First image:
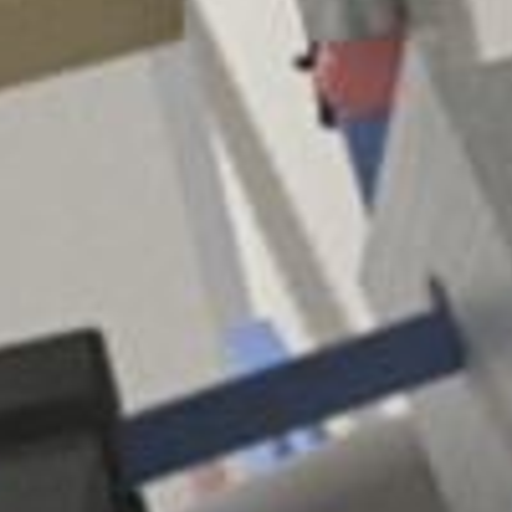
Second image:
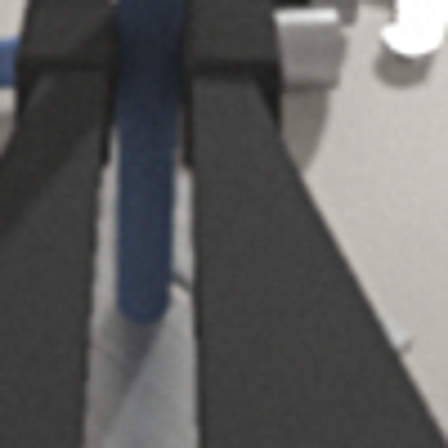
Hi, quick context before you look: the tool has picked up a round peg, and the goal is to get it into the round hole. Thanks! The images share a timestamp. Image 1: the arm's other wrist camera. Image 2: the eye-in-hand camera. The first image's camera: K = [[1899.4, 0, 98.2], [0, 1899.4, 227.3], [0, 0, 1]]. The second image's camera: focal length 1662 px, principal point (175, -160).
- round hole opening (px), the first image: (441, 312)
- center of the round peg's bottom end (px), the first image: (448, 339)
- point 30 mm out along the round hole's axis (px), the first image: (117, 408)
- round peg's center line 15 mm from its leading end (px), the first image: (292, 394)
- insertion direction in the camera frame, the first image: [0.96, -0.27, 0.10]
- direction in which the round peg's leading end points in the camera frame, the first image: [0.93, -0.30, 0.20]
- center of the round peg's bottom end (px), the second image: (143, 300)
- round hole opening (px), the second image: (159, 289)
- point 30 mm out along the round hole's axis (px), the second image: (165, 68)
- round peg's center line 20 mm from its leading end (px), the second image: (146, 171)
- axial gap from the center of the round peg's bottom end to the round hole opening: 0.5 mm
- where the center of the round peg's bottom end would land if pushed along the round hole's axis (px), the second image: (143, 304)
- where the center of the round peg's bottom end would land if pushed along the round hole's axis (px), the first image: (454, 338)
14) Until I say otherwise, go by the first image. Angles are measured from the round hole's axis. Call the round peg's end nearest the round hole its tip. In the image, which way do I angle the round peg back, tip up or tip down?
Tip down
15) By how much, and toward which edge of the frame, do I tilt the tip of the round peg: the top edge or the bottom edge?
2° toward the bottom edge
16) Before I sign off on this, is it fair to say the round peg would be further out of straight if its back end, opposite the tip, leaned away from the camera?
No
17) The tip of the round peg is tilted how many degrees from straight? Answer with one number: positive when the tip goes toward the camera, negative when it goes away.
-6°
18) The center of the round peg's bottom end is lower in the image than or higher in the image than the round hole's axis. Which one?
lower
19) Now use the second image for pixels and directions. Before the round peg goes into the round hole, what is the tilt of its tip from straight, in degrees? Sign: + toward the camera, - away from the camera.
-6°
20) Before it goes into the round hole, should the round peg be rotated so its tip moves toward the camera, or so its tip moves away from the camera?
It should be rotated so its tip moves toward the camera.
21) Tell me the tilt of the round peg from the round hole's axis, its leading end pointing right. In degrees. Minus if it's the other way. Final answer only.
0
